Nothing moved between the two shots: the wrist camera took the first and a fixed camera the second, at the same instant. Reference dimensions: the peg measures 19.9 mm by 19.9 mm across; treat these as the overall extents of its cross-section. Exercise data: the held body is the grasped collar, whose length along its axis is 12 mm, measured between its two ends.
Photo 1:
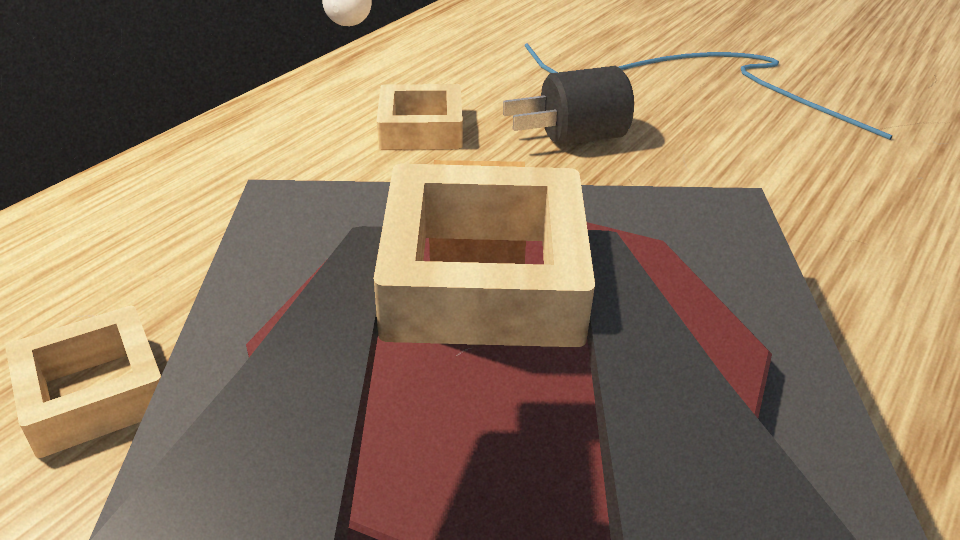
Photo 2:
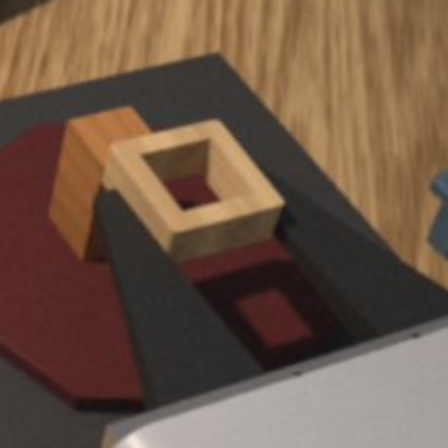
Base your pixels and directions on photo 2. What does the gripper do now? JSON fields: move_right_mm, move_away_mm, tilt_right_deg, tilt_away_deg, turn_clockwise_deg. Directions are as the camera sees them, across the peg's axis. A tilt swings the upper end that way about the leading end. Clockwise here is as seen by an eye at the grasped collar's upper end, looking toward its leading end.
{"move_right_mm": -22.3, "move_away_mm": 24.9, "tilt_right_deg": -2, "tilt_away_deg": 1, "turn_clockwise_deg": 0}
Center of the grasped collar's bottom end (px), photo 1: x=483, y=277
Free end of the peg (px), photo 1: x=478, y=185
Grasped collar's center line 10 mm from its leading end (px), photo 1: x=484, y=232
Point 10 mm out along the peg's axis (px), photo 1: x=479, y=143
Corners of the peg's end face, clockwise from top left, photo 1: x=433, y=160, x=524, y=161, x=527, y=213, x=428, y=211
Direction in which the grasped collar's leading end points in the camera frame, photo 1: [-0.02, 0.76, 0.64]
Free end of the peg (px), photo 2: x=117, y=135
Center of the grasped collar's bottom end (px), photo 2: x=185, y=208
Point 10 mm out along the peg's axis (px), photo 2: x=123, y=107
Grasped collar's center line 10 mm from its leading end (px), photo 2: x=194, y=180
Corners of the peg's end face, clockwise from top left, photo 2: x=67, y=120, x=130, y=105, x=166, y=150, x=103, y=166
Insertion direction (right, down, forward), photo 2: [-0.14, 0.71, 0.69]
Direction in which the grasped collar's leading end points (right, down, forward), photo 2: [-0.17, 0.69, 0.70]
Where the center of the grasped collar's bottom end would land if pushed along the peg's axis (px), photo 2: x=184, y=214
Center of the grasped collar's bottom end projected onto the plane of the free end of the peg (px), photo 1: x=483, y=286
